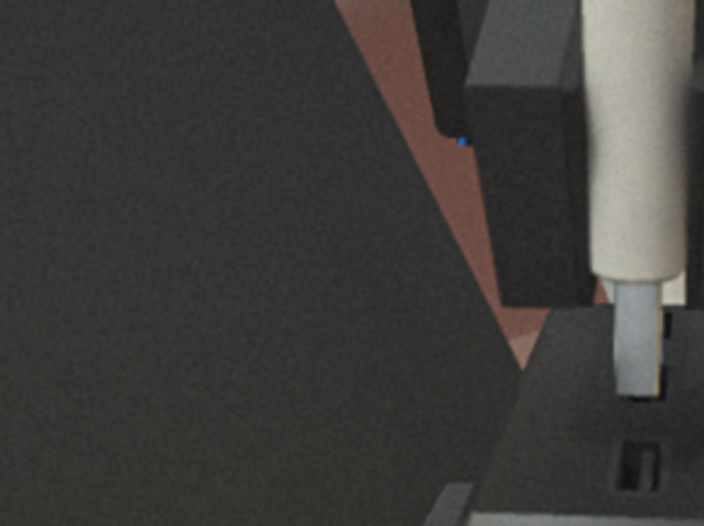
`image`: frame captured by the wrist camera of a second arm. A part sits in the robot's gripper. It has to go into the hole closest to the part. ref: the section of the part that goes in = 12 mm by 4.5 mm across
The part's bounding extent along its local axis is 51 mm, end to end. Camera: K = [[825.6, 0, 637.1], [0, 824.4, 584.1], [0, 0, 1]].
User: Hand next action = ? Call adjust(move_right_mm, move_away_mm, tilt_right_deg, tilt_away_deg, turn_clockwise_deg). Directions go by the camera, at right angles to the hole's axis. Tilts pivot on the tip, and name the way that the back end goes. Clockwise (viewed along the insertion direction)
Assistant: adjust(0.0, 0.0, 0, 0, 0)
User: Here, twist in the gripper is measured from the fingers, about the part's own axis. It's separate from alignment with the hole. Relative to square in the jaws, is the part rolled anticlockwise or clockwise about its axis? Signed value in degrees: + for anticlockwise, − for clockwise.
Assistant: 0
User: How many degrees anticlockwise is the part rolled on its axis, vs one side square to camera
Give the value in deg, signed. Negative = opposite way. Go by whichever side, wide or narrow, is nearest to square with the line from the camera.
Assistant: -3
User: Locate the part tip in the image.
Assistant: (639, 374)
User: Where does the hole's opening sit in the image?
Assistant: (639, 465)
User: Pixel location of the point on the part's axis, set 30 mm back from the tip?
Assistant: (640, 59)
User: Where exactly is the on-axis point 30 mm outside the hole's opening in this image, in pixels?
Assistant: (640, 196)
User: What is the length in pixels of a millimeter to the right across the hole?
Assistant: 8.3
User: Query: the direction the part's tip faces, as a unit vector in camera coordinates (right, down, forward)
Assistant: [0.00, 0.80, 0.60]
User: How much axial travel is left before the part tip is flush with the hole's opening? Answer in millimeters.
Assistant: 11.5 mm
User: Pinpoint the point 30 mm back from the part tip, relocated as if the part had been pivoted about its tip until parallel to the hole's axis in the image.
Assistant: (640, 59)
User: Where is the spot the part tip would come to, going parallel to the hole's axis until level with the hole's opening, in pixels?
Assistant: (639, 465)
